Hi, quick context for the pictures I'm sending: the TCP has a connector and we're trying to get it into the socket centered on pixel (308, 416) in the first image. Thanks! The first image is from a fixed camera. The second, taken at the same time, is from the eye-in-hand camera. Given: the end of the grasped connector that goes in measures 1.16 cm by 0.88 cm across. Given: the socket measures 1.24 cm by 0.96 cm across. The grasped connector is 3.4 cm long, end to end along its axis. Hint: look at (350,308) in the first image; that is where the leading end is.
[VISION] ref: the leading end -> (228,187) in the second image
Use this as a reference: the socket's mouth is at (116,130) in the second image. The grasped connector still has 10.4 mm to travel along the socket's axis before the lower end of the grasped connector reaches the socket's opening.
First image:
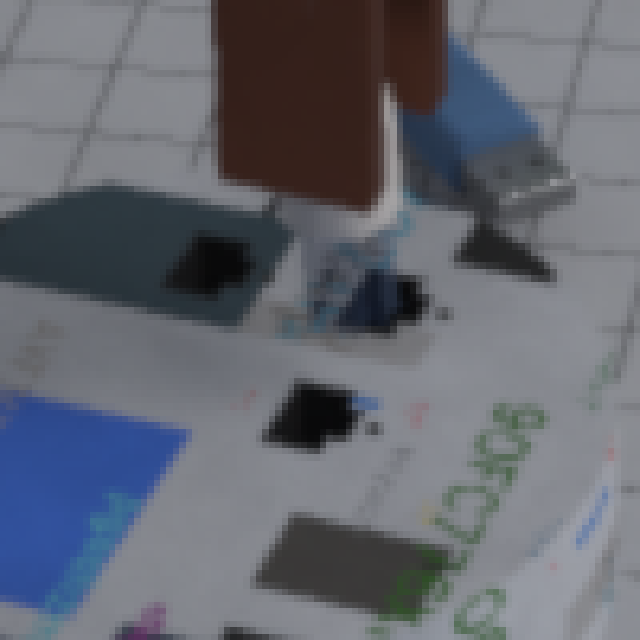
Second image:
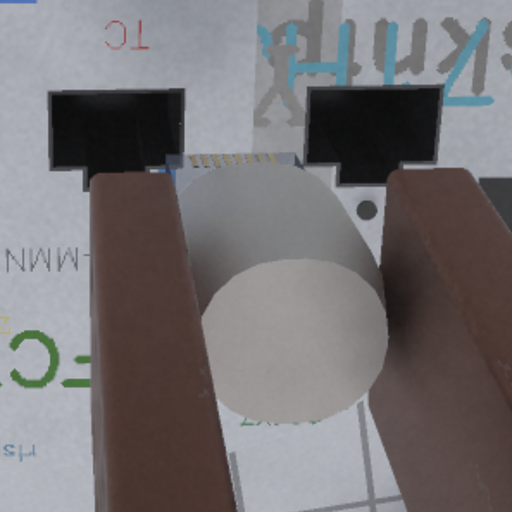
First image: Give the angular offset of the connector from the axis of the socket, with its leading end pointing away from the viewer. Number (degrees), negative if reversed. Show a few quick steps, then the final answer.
If it were straight, the connector would be seen about 53° from end-on
It's seen about 55° from end-on
Its back end leans 55 - 53 = 2° away from the viewer, so its leading end points toward the viewer
Final answer: -2
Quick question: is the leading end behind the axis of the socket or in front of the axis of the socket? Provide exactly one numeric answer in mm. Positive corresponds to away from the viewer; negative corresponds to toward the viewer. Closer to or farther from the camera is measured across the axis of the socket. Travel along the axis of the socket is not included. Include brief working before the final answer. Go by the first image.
The first image: leading end at (350,308), socket at (308,416)
The second image: leading end at (228,187), socket at (116,130)
Let g be the gap along the axis, d the offset away from the first image's camera, and s the offset to the right in the first image
s ≈ 5.7 mm
In the first image it looks 13.2 mm out along the axis: 0.78 g + 0.62 d = 13.2
In the second image it looks 9.4 mm across the axis (right is positive): 0.96 d + 0.27 s = 9.4
Solving: g = 10.4 mm, d = 8.2 mm
Final answer: +8.2
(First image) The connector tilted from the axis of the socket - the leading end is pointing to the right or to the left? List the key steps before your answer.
Leading end at (350,308)
10 mm back along its center line: (344,242)
If it were straight, that would be at (348,244)
The difference has a component of 3.5 px to the left
At about 8.1 px/mm, that's 3.5 / 8.1 = 0.4 mm
Its back end leans asin(0.4 / 10) = 2° that way, so its leading end points to the right
Final answer: Right
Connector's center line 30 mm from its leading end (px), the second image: (283,319)
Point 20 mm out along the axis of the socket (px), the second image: (127,208)
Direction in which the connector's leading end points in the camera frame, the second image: [-0.02, -0.35, 0.94]
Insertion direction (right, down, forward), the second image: [-0.01, -0.40, 0.92]
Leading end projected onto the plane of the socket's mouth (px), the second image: (216,149)
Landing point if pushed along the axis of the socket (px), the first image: (353,374)
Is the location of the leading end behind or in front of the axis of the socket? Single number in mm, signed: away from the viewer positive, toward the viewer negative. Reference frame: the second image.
+4.3
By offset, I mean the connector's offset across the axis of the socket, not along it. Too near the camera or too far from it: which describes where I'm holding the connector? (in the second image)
Too far from it.
